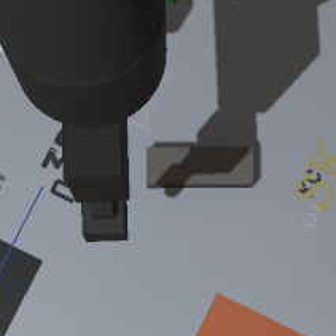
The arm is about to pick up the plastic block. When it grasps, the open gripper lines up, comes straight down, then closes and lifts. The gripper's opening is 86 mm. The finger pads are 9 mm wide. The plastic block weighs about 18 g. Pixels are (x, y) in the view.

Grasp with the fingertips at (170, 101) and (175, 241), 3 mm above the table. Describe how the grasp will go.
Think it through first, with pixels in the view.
Way in: clear.
The fingers overlap it by 11 mm from their tips.
Width at the pads: 22 mm
Once gripped, the pads press on it head-on.
Weight: about 18 g
Center of mass: (199, 167), 16 mm horizontally from the middle of where it's gripped
The pads can hold that.
Answer: It's held firmly, and lifts cleanly.
